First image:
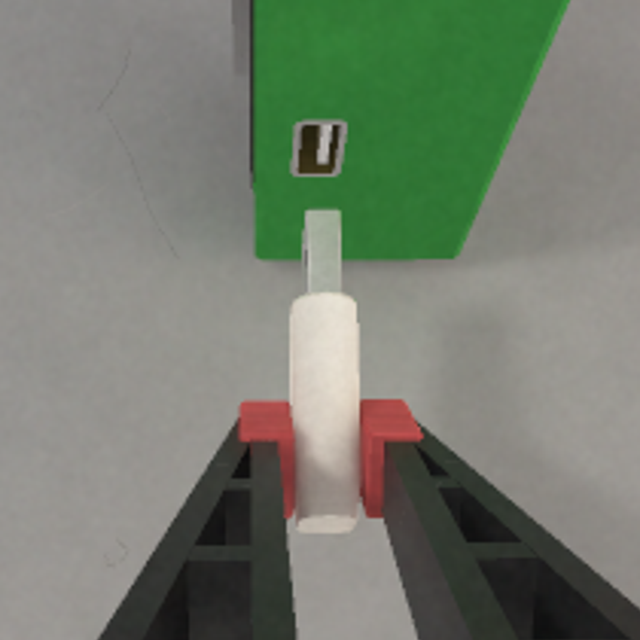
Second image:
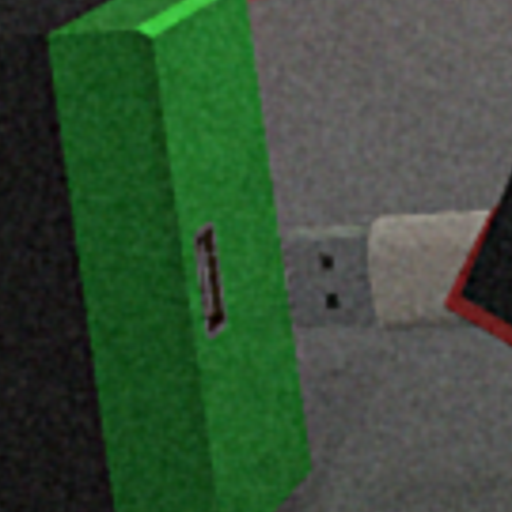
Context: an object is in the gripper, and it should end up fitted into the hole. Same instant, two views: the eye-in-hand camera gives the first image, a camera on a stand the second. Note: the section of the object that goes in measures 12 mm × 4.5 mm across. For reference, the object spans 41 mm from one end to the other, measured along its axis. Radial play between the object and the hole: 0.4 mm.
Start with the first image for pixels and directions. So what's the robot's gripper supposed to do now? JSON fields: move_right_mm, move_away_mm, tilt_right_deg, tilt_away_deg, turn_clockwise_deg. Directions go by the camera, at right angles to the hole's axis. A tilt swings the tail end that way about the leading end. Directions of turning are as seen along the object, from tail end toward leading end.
{"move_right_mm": 0.0, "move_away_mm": -0.3, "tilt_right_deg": 0, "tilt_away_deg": 0, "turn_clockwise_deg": 0}
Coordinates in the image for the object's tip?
(320, 229)
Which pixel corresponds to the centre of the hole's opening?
(318, 149)
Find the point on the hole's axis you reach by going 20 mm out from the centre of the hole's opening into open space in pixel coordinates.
(321, 284)
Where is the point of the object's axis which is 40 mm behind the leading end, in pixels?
(326, 520)
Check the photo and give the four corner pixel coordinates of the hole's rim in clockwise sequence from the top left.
(301, 124), (341, 123), (333, 173), (297, 173)
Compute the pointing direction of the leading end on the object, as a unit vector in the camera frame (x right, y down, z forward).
[0.00, -0.97, 0.25]
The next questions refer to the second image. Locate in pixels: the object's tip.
(294, 278)
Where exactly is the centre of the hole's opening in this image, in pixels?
(210, 280)
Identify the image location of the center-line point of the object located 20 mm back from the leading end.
(439, 271)
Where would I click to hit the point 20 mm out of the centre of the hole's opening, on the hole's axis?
(352, 273)
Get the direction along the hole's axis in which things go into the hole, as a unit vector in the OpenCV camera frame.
[-0.96, 0.11, 0.27]
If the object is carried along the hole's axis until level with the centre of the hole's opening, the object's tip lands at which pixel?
(210, 282)
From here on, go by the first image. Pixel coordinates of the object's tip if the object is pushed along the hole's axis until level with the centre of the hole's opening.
(318, 151)
